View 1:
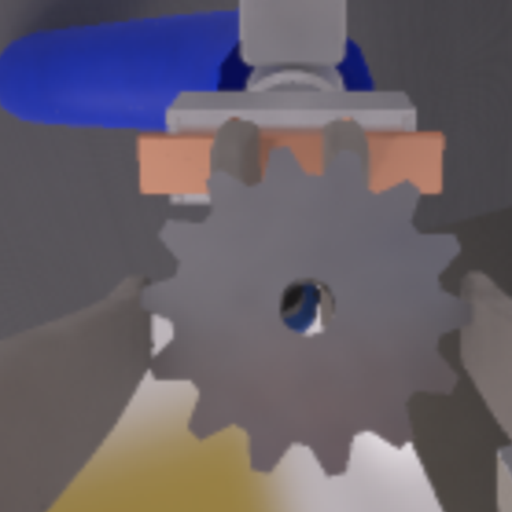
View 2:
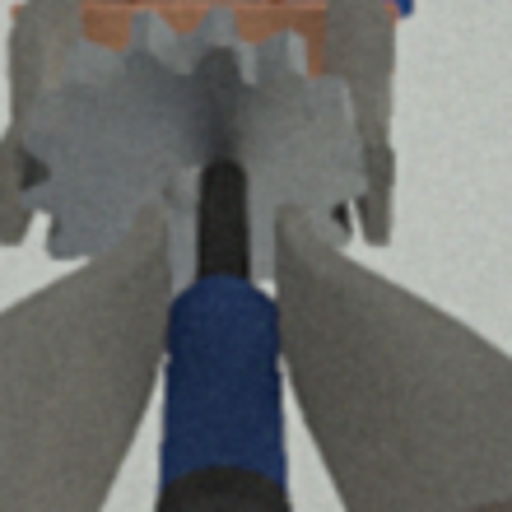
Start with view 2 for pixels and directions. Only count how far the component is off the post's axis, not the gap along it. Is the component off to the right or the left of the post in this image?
The left
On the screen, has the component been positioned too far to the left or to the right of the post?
It has been positioned too far to the left.
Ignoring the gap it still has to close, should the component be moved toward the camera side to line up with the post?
Yes
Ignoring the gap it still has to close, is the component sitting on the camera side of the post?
No
